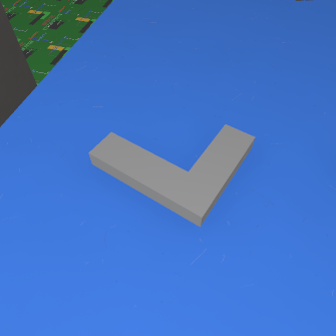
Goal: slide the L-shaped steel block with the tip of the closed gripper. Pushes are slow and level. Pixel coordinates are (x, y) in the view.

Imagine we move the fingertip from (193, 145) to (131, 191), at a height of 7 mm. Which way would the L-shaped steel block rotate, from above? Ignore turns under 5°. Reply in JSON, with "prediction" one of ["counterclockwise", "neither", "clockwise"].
{"prediction": "counterclockwise"}
